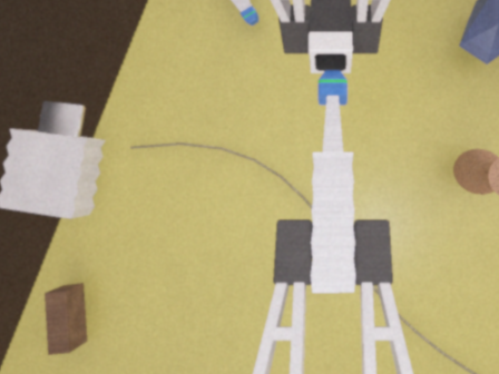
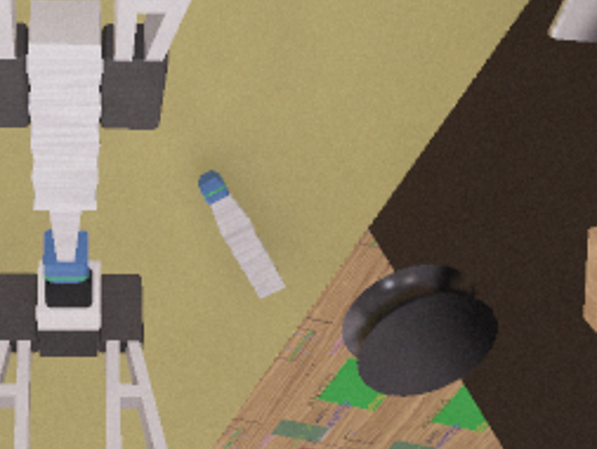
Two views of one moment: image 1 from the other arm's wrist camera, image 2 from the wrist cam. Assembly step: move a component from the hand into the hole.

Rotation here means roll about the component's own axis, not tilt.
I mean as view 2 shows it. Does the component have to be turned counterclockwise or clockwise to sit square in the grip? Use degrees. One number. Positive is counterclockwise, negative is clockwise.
0
